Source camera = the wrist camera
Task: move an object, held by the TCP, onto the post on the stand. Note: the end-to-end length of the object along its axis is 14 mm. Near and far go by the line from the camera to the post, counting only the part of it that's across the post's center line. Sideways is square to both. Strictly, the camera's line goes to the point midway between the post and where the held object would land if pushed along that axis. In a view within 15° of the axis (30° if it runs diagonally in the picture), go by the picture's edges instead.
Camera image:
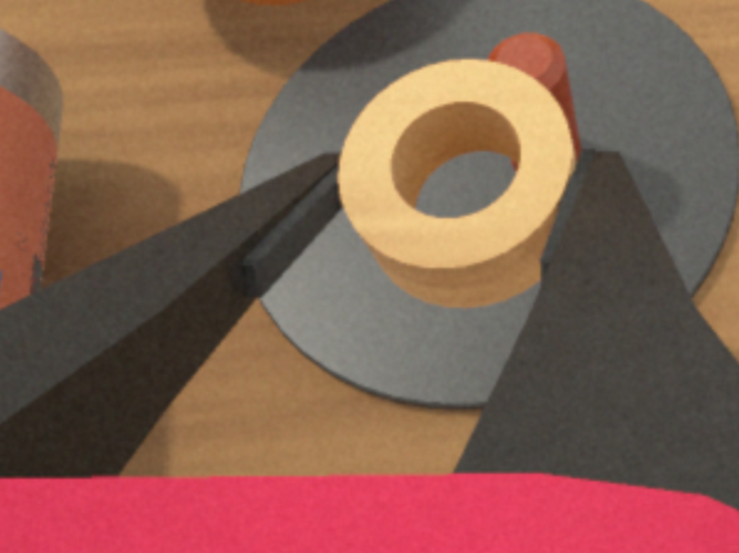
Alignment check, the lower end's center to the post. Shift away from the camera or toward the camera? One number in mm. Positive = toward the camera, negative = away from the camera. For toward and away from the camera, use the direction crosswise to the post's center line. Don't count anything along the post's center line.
-30.1
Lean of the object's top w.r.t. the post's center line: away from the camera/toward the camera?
toward
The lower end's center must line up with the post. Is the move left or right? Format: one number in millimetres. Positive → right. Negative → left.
12.3
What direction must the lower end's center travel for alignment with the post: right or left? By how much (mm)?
right, 12.3 mm
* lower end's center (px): [476, 205]
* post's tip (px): [524, 57]
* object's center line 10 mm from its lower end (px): [462, 173]
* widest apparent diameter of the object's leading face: 219 px
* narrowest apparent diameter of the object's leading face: 189 px
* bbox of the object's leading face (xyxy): [368, 112, 581, 308]
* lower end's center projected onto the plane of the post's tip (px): [489, 242]
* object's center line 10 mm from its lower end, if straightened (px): [463, 167]
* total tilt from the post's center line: 4.6°
